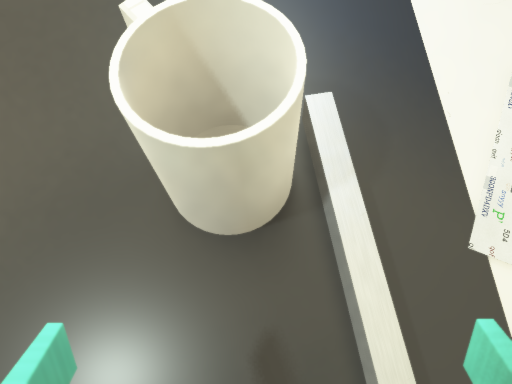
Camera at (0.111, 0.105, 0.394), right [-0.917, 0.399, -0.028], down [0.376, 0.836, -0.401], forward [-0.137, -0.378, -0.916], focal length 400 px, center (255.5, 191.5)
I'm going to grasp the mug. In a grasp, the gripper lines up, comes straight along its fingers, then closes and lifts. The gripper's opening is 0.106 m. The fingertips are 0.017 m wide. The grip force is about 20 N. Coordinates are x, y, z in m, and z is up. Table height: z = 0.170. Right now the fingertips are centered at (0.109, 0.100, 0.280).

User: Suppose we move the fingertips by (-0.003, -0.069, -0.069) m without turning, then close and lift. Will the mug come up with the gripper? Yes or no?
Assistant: No

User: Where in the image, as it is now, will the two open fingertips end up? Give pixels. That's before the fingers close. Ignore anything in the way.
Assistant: (109, 213) and (325, 210)
